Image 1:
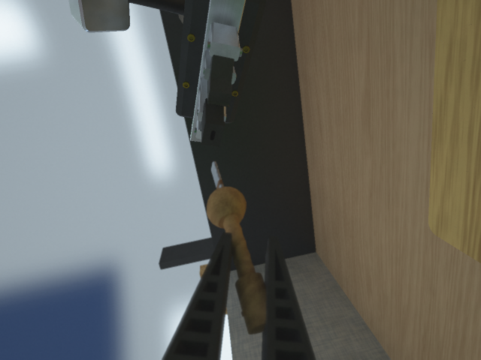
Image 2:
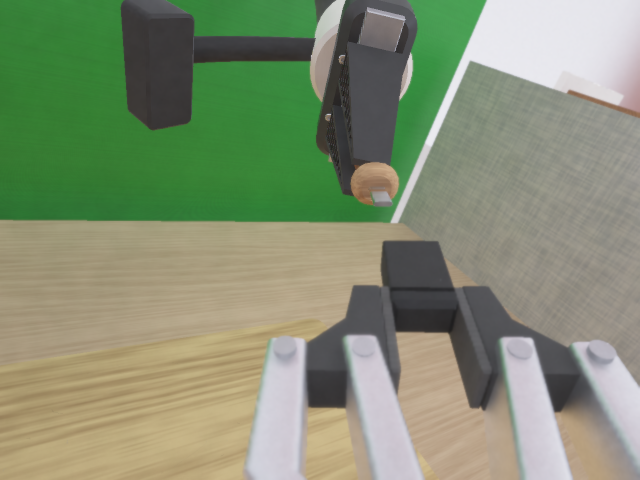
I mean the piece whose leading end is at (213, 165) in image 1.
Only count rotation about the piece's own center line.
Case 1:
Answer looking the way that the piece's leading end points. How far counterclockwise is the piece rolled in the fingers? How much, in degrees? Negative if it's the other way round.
-12.6

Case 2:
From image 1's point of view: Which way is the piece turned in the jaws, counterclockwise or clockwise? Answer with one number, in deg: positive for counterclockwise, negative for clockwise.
-12.6

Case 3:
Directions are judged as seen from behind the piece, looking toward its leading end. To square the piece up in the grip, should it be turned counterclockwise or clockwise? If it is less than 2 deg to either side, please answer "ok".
counterclockwise
